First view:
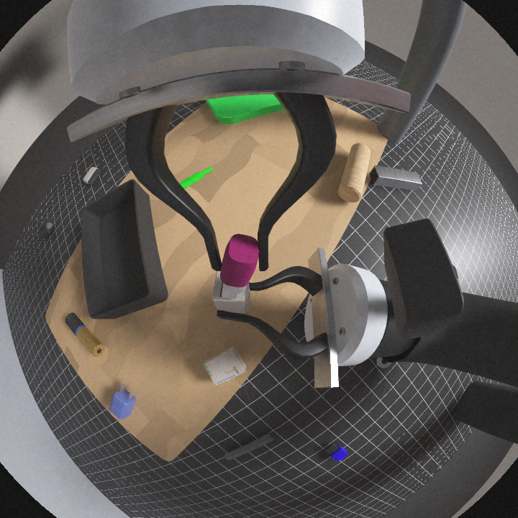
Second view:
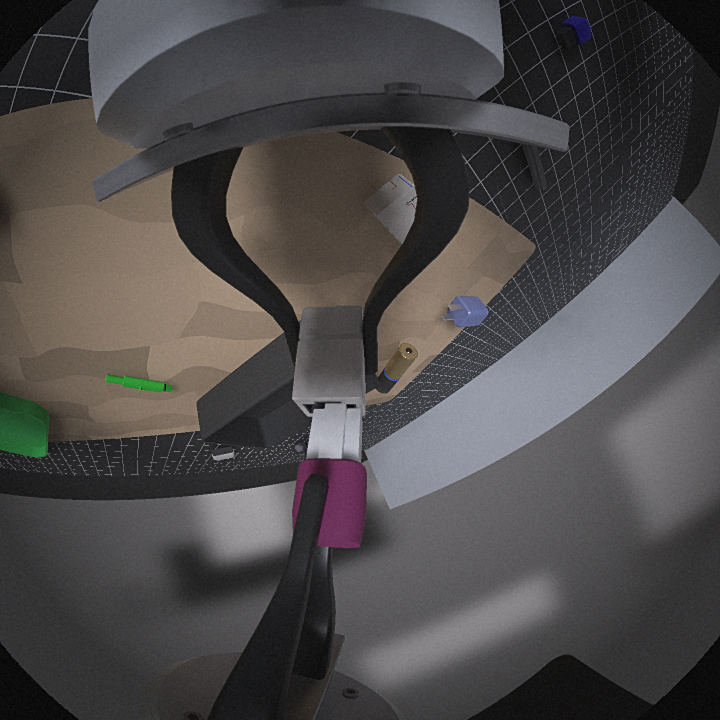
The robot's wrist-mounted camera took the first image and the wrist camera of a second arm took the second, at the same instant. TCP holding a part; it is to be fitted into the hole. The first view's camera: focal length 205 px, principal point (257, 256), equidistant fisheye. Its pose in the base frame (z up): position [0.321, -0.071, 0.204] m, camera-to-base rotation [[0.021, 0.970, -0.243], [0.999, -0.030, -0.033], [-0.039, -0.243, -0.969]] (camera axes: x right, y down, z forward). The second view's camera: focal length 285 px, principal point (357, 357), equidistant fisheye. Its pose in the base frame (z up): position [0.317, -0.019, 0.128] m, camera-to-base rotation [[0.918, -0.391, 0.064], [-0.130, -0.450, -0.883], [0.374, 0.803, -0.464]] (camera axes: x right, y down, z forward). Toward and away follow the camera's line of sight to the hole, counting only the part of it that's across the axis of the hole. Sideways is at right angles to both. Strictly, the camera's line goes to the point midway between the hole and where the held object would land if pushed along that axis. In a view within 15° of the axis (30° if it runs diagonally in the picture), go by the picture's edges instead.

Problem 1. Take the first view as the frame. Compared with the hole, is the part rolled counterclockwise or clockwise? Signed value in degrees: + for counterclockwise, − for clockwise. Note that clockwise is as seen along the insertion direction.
2
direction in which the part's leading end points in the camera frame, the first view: [-0.28, 0.57, 0.77]
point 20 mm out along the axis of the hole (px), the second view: (328, 486)
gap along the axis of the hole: 1.9 mm
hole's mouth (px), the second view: (331, 409)
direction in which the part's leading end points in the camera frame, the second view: [0.04, -0.70, 0.72]
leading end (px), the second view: (338, 415)
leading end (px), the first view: (229, 287)
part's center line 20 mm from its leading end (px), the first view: (237, 265)
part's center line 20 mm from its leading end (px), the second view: (331, 489)
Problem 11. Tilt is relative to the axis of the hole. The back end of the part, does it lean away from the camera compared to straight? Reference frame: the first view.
No
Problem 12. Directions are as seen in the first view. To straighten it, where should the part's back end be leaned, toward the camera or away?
It should be leaned away from the camera.
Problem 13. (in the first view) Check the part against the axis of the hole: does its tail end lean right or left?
right
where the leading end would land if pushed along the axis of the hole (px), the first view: (229, 289)
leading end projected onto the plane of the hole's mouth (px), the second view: (339, 408)
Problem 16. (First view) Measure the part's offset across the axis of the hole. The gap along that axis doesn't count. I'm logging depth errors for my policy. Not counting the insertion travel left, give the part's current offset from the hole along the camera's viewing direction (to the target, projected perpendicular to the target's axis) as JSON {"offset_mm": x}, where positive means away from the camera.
{"offset_mm": -2.1}
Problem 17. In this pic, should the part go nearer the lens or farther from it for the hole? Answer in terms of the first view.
Farther
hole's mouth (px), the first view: (229, 285)
